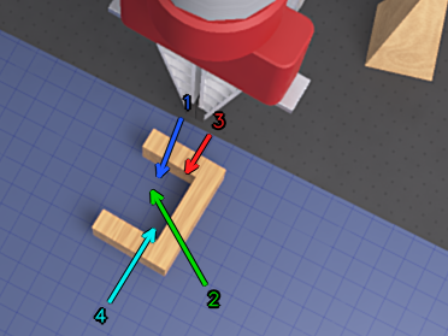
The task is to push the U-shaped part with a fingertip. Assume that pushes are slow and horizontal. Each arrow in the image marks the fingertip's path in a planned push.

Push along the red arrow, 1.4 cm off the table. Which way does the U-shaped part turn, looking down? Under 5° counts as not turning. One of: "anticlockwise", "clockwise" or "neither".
neither
